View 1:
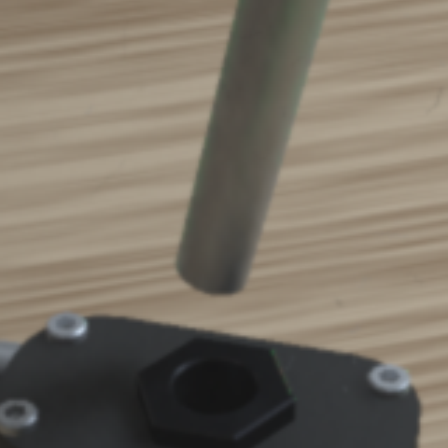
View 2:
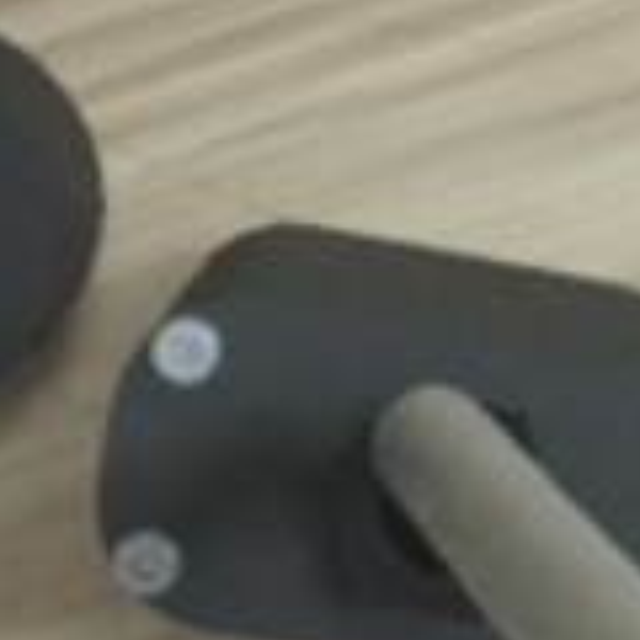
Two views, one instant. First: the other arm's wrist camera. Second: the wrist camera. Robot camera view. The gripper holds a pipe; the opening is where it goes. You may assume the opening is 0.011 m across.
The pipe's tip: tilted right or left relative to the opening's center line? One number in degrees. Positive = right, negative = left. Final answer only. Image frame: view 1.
-15
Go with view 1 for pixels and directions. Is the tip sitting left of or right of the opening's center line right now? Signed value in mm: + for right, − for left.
0.5
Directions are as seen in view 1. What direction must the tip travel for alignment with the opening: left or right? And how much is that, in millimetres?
0.5 mm left
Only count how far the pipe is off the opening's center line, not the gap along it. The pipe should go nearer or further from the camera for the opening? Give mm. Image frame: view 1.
Nearer, 9.0 mm.
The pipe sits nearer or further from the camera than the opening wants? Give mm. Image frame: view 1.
Further, 9.0 mm.
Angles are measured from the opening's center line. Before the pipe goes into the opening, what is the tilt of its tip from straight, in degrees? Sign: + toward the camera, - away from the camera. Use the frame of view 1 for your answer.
-5°
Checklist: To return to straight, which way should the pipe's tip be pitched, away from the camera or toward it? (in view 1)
The tip should be pitched 5° toward the camera.
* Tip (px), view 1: (211, 270)
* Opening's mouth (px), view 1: (214, 384)
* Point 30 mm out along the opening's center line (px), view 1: (202, 173)
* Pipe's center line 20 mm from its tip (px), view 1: (247, 134)
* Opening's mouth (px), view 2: (441, 515)
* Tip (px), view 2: (430, 443)
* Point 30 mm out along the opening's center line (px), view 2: (433, 624)
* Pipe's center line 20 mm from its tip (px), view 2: (495, 518)
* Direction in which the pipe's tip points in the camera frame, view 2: [-0.36, -0.20, 0.91]
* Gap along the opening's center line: 11.0 mm
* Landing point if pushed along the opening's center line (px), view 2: (433, 413)
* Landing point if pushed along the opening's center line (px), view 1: (215, 341)
